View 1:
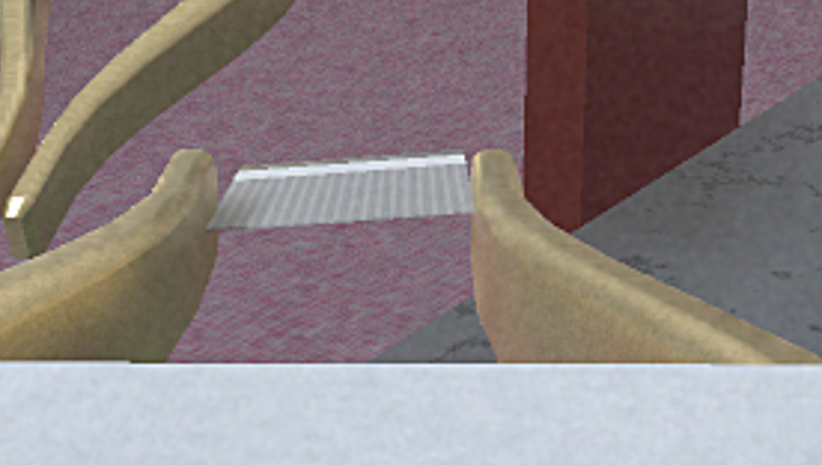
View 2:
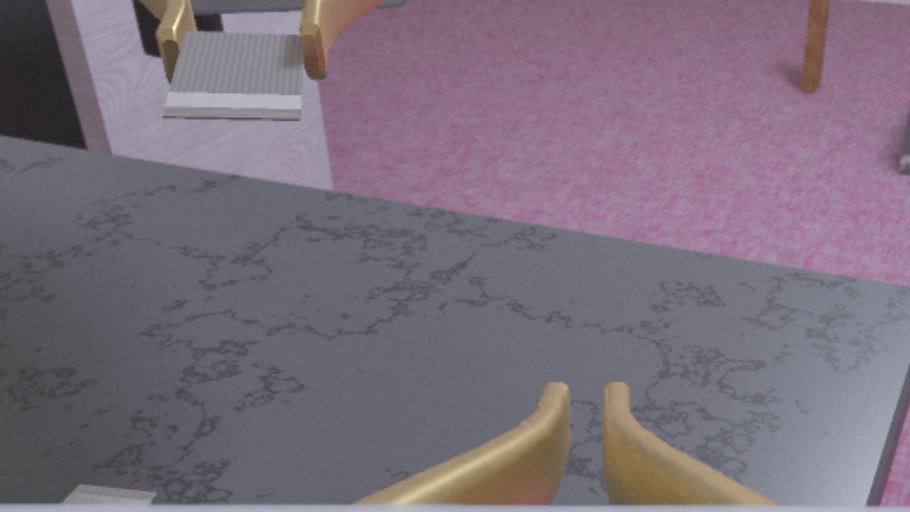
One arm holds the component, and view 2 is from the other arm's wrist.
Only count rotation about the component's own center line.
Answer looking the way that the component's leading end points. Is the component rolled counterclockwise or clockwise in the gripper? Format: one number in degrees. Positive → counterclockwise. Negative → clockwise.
4
